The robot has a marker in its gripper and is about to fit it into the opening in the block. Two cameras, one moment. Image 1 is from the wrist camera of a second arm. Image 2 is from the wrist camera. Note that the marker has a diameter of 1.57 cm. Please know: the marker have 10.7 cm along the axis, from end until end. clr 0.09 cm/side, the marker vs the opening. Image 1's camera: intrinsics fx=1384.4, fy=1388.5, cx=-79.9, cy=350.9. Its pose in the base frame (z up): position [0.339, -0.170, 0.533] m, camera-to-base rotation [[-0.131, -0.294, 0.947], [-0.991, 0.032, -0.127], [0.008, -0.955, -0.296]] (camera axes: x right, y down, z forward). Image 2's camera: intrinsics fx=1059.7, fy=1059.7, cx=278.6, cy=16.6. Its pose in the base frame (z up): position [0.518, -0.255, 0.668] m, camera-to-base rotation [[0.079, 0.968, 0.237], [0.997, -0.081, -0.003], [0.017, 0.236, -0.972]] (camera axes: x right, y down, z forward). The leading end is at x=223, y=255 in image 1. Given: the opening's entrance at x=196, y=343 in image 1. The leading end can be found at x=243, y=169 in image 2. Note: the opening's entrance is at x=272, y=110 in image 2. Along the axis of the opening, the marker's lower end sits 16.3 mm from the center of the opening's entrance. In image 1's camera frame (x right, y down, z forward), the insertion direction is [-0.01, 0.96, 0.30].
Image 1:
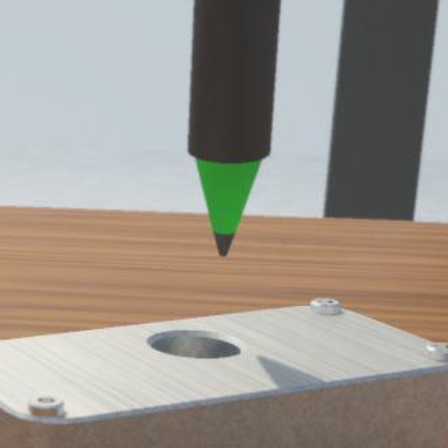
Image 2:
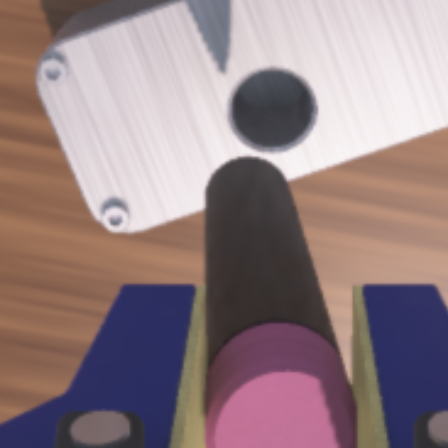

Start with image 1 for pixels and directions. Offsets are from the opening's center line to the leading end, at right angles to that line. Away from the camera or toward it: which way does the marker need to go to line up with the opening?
toward
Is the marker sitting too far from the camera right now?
Yes
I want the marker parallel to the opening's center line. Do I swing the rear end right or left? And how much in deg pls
right, 1.0°
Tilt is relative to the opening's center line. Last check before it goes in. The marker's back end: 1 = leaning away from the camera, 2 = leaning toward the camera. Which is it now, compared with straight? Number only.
2
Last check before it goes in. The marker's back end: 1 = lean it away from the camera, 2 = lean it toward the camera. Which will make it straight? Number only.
1
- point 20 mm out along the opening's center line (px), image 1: x=203, y=244
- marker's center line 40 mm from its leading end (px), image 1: x=234, y=53
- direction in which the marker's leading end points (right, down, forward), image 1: [0.04, 0.91, 0.42]
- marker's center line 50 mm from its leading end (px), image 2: x=255, y=250
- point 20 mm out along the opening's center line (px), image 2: x=273, y=143
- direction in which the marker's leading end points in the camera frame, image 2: [-0.07, -0.11, 0.99]
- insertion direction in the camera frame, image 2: [-0.02, -0.24, 0.97]
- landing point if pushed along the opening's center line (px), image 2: x=244, y=140
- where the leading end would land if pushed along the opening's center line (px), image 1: x=217, y=333
